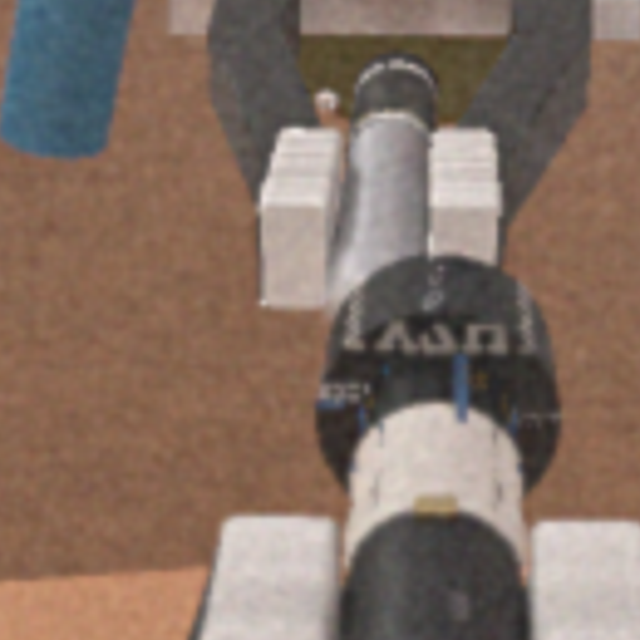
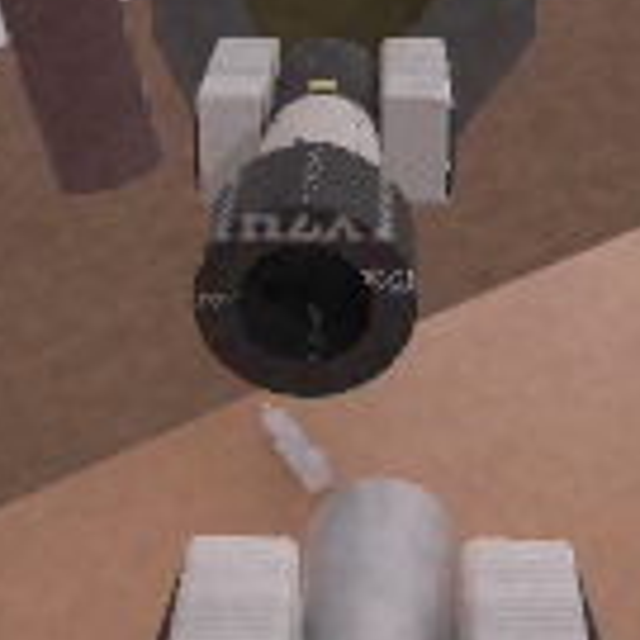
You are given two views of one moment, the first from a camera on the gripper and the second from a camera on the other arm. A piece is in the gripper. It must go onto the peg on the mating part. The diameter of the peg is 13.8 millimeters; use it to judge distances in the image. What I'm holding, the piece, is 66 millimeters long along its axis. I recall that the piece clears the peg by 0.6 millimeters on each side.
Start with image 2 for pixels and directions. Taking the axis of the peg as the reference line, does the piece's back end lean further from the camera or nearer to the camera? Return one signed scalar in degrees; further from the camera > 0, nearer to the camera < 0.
-3
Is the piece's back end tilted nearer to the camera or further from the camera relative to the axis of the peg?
Nearer
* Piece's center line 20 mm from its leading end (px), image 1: [437, 446]
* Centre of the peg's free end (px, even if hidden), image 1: [373, 329]
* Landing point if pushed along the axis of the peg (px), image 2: [290, 431]
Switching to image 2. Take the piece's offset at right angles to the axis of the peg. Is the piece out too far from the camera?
No
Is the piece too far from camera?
No
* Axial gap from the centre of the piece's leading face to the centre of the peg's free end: 26.0 mm
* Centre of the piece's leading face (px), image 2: [304, 305]
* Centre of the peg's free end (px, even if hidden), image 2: [379, 525]
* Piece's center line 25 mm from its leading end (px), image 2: [315, 204]
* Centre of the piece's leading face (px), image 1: [439, 356]
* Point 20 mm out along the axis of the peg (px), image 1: [365, 410]
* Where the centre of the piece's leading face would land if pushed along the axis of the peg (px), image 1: [441, 255]
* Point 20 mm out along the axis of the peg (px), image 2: [381, 417]
